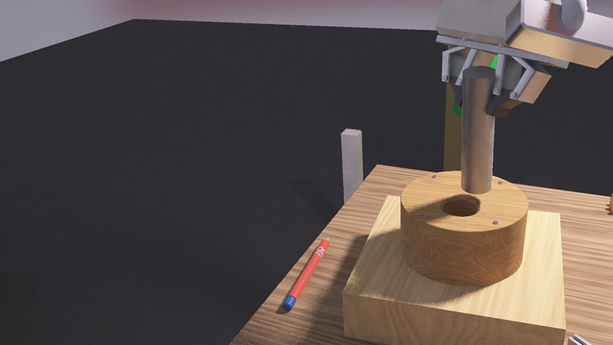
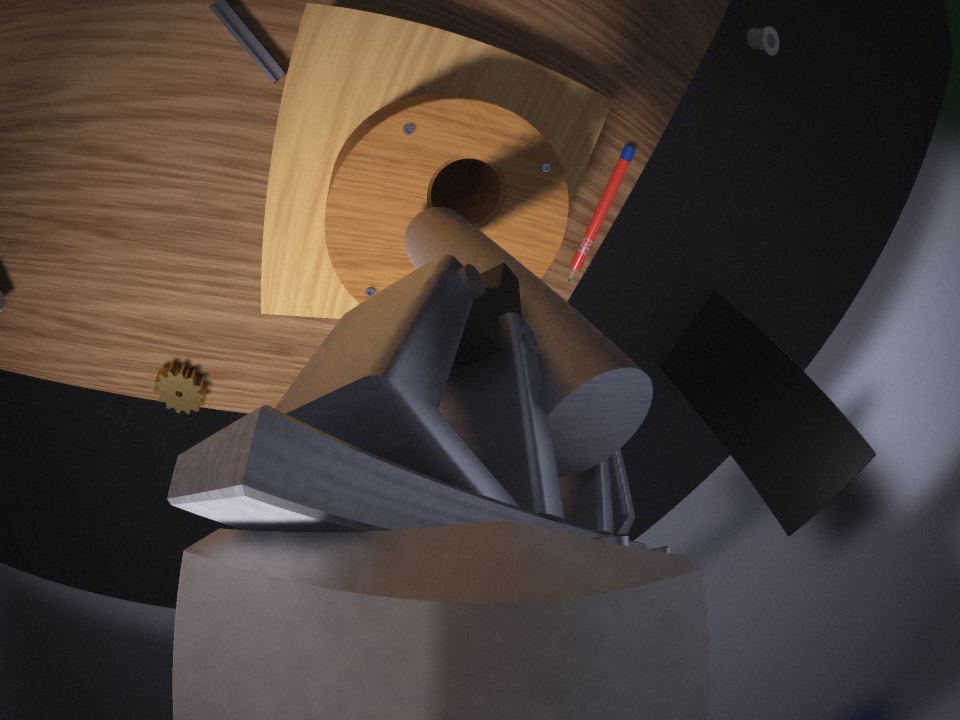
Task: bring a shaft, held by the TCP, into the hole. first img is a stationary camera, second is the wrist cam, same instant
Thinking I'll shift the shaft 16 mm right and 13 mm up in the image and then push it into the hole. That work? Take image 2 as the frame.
No. Swing the shaft's back end 3° left and 5° down in the image, pivoting on its leading end. Then make that move, and slide it straight in.
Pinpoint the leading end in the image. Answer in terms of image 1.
(476, 186)
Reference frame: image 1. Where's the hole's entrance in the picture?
(459, 206)
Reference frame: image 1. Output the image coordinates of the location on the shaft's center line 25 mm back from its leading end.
(476, 161)
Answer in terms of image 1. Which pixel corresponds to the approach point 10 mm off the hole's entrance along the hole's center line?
(460, 196)
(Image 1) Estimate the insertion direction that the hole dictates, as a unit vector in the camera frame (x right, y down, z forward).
[0.07, 0.90, 0.44]
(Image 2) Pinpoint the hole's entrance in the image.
(467, 194)
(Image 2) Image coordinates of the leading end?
(436, 238)
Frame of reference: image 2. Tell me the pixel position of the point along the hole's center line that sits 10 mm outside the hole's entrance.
(475, 201)
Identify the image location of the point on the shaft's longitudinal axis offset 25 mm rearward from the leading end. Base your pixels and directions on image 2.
(455, 260)
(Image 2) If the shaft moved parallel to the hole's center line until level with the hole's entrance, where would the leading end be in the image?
(430, 227)
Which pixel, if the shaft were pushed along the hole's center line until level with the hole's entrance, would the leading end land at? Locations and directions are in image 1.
(475, 198)
